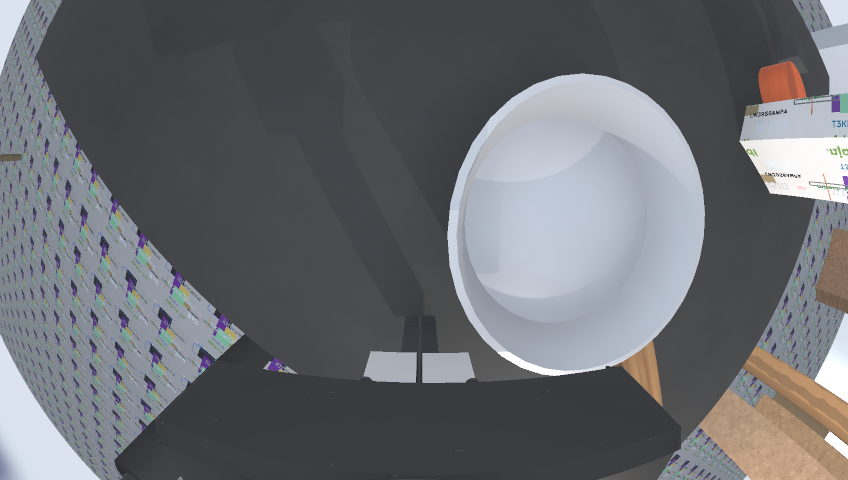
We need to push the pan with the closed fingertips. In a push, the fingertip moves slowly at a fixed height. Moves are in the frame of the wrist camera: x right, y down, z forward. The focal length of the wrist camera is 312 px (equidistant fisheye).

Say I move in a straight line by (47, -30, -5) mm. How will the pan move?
It slides along with almost no turn.
